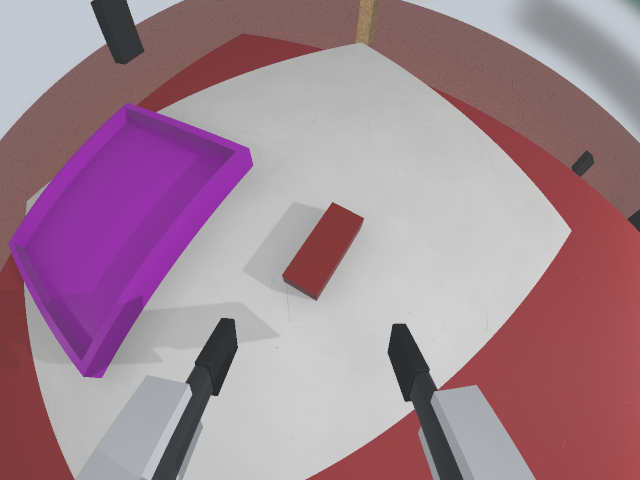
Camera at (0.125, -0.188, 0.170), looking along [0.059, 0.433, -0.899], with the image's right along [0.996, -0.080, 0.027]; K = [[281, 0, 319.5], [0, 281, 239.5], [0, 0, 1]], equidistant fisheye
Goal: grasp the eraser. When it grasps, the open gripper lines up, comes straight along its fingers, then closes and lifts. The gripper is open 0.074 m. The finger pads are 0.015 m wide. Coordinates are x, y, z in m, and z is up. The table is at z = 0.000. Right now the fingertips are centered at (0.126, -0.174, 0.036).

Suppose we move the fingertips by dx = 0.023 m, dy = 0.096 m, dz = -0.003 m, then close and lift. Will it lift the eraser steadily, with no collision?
No

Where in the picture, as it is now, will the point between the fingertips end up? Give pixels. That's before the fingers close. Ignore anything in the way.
(339, 176)

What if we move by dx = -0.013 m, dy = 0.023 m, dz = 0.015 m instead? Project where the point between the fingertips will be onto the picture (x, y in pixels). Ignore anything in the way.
(280, 285)

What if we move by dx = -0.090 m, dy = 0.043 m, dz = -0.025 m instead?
(169, 277)

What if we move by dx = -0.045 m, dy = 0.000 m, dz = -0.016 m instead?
(230, 344)

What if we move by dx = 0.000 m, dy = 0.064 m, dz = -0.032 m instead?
(305, 245)
